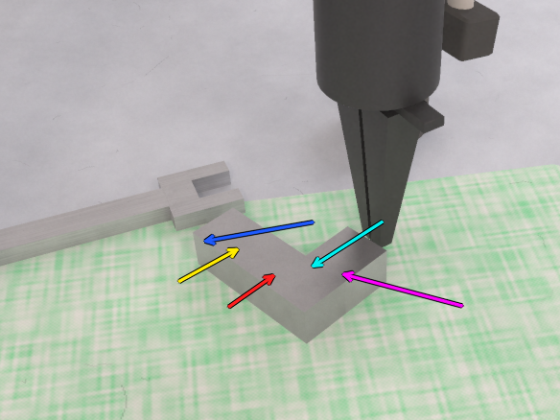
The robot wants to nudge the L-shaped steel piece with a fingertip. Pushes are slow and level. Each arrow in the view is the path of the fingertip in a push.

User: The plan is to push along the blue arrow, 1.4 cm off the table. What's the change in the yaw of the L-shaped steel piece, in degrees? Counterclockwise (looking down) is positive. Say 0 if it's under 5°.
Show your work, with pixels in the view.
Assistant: The push goes from (312, 222) to (205, 241).
In the view, it goes mostly left.
The center of mass is at (289, 271).
The push's line passes above the center of mass.
Pushing left, above the center of mass, turns it counterclockwise.
Answer: 25
